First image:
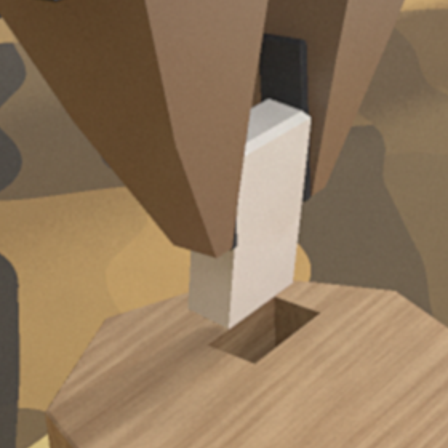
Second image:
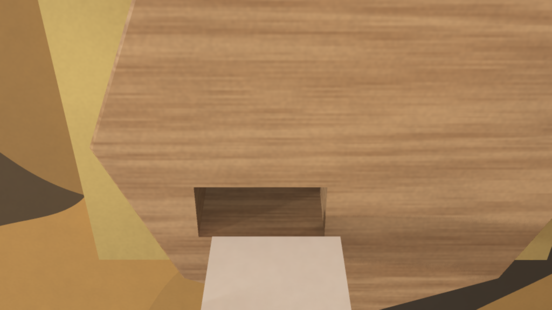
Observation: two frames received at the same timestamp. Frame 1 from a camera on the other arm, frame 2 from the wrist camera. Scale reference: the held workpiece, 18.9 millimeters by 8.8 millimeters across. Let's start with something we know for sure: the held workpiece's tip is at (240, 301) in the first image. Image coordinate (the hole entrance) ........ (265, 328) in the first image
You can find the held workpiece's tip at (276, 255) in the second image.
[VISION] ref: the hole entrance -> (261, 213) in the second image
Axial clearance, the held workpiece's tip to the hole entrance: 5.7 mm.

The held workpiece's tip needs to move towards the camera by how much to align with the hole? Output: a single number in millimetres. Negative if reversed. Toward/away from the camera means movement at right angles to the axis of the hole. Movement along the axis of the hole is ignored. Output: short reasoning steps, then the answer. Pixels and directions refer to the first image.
The first image: tip at (240, 301), hole at (265, 328)
The second image: tip at (276, 255), hole at (261, 213)
Let g be the gap along the axis, d the offset away from the first image's camera, and s the offset to the right in the first image
s ≈ -4.3 mm
In the first image it looks 4.9 mm out along the axis: 0.85 g + 0.53 d + 0.01 s = 4.9
In the second image it looks 2.5 mm across the axis (right is positive): -0.78 d - 0.63 s = 2.5
Solving: g = 5.6 mm, d = 0.3 mm
Answer: 0.3
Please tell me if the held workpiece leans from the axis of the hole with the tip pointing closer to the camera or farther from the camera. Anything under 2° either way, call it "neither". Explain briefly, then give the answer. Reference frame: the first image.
Tip at (240, 301)
30 mm back along its center line: (253, 148)
If it were straight, that would be at (237, 142)
The difference has a component of 4.6 px closer to the camera
At about 2.52 px/mm, that's 4.6 / 2.52 = 1.8 mm
Its tail end leans asin(1.8 / 30) = 3° that way, so its tip points farther from the camera
Answer: farther
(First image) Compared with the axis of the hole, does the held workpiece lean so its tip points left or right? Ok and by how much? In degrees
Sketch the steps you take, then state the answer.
Tip at (240, 301)
30 mm back along its center line: (253, 148)
If it were straight, that would be at (237, 142)
The difference has a component of 15.6 px right
At about 6.17 px/mm, that's 15.6 / 6.17 = 2.5 mm
Its tail end leans asin(2.5 / 30) = 5° that way, so its tip points left
Answer: left, 5°
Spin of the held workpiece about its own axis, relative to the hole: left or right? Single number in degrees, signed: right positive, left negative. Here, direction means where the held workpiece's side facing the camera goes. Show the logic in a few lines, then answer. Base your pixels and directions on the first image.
Across its tip, its midline runs from (225, 293) to (255, 308)
Matched to the hole, that would run from (225, 293) to (255, 308)
So it's rolled about 0°
Answer: 0
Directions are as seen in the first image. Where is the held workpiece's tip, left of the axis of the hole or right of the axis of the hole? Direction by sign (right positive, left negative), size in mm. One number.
-4.3
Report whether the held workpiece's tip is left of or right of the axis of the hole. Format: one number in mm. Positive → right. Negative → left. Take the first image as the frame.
-4.3
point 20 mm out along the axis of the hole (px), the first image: (264, 229)
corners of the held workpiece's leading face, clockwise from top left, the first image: (196, 314), (253, 274), (283, 288), (227, 328)
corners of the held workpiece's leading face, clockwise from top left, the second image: (220, 237), (331, 238), (329, 271), (222, 271)
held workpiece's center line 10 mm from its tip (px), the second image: (276, 300)
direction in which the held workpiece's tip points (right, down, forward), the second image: [0.00, -0.49, 0.87]
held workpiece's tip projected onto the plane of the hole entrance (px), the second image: (276, 229)
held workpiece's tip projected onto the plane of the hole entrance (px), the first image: (241, 328)
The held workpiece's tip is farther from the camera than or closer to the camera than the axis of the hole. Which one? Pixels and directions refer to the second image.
farther
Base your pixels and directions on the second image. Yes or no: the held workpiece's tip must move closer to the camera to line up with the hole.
yes
